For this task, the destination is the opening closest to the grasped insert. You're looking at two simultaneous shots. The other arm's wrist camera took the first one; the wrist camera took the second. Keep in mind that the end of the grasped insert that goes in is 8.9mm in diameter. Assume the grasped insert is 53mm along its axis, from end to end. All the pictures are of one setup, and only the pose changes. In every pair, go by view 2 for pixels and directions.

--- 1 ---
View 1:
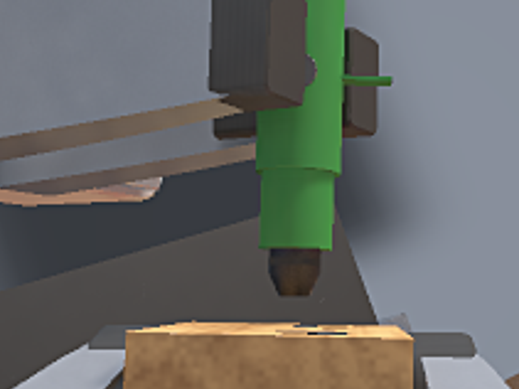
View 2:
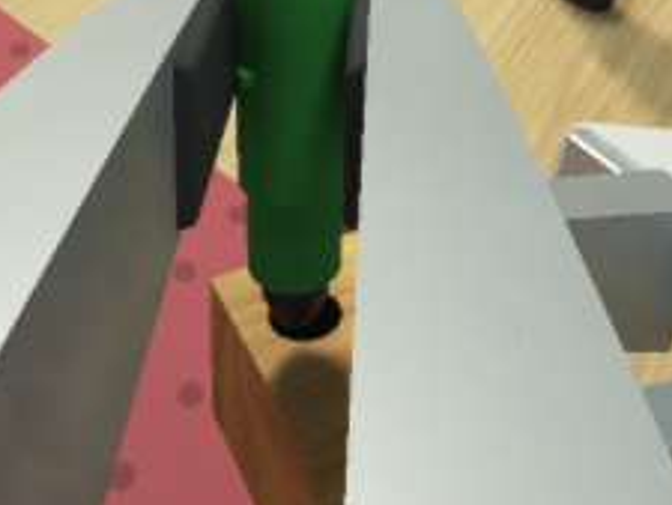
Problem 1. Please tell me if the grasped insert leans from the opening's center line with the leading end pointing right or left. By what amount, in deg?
right, 1 deg

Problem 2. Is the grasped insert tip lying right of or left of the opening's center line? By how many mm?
left, 1.3 mm

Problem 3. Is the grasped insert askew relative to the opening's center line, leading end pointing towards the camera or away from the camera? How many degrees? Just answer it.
0 deg

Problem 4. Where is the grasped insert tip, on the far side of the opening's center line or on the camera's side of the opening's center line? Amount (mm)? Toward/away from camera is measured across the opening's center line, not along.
camera's side, 5.8 mm
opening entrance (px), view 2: (305, 314)
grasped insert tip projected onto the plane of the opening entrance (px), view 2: (295, 345)

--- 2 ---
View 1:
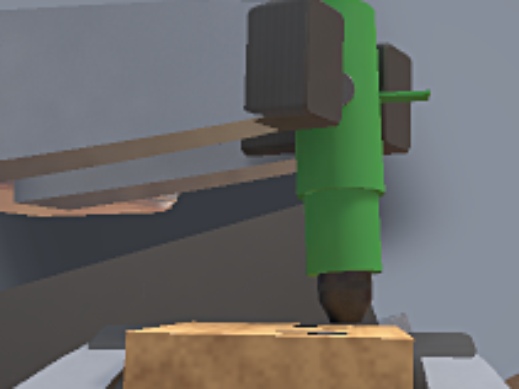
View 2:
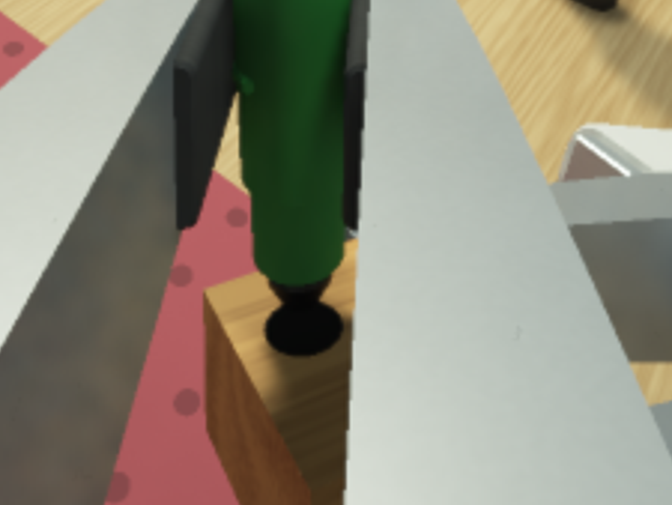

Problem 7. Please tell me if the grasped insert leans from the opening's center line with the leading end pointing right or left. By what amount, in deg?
right, 1 deg

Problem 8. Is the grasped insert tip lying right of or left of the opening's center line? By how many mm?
left, 0.5 mm

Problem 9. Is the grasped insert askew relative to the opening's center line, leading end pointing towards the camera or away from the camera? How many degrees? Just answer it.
away, 5 deg

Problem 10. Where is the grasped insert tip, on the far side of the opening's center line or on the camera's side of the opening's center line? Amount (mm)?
far side, 4.5 mm
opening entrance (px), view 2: (303, 327)
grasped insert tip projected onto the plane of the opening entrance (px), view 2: (300, 303)
